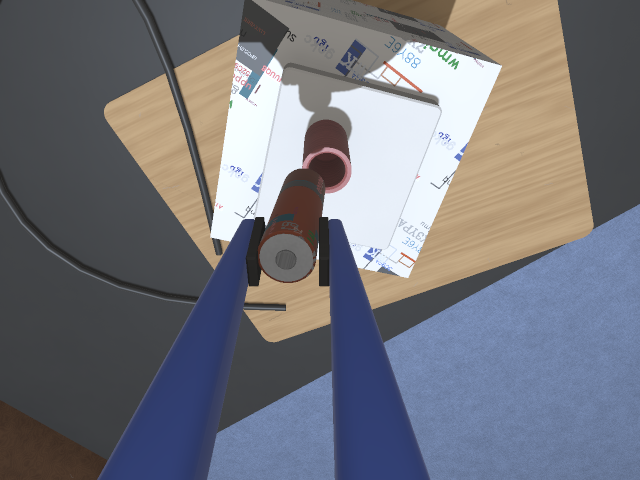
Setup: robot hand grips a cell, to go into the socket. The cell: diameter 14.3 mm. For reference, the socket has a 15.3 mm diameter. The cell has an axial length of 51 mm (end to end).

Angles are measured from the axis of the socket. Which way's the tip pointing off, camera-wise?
Away from the camera.
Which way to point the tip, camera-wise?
Toward the camera.
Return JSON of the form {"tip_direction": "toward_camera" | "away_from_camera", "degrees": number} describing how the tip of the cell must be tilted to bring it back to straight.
{"tip_direction": "toward_camera", "degrees": 7}
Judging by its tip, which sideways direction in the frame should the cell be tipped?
Left
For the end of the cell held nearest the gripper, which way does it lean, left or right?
left
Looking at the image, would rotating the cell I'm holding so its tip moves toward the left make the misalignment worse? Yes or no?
No
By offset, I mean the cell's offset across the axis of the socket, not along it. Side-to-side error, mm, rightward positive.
-8.2 mm
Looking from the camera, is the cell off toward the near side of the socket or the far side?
Near side
